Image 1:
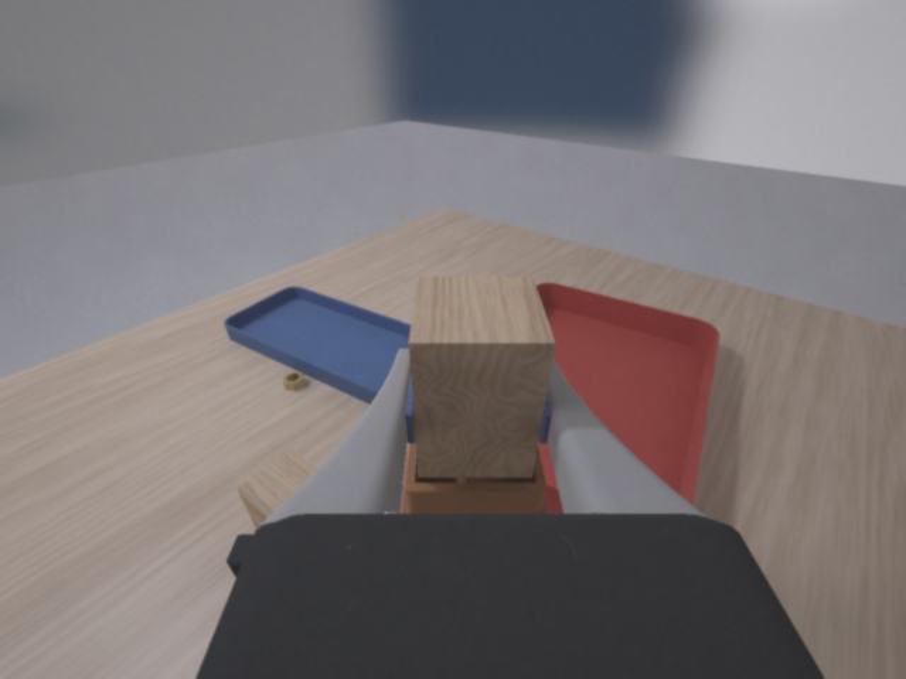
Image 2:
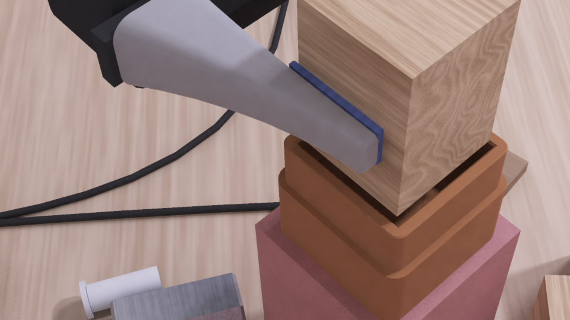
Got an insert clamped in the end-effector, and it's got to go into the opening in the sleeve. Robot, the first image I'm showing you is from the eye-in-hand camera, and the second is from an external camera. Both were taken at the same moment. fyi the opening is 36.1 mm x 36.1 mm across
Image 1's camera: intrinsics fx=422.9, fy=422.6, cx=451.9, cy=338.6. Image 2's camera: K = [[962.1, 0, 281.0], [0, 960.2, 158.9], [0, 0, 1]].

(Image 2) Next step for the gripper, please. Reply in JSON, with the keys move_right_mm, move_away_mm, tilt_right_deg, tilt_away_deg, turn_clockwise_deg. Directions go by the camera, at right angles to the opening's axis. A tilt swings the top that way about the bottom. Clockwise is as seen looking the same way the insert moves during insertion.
{"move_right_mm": 0.2, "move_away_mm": -0.4, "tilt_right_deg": 0, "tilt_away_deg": 0, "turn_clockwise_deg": 0}
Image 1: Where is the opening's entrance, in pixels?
[473, 436]
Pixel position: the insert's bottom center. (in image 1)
[472, 434]
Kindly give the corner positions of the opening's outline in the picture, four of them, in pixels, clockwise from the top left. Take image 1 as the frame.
[423, 399], [519, 399], [535, 481], [416, 481]
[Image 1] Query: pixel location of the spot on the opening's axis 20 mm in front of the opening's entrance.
[475, 392]
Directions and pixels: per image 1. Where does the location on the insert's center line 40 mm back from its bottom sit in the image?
[477, 336]
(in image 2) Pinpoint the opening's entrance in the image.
[395, 143]
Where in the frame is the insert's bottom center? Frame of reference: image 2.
[394, 138]
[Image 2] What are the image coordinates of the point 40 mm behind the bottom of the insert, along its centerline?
[405, 28]
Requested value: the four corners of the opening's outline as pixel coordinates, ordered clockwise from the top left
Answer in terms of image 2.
[297, 142], [392, 71], [494, 145], [397, 225]
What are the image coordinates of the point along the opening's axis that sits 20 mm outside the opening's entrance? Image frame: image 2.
[400, 93]
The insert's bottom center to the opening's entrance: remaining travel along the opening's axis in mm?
1.7 mm
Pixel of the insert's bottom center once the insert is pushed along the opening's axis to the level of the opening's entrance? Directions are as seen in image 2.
[394, 142]
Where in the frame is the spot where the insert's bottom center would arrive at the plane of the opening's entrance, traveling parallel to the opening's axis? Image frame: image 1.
[472, 437]
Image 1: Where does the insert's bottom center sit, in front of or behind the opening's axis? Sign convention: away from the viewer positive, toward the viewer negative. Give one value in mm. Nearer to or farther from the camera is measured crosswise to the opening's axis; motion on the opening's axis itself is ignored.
-0.5
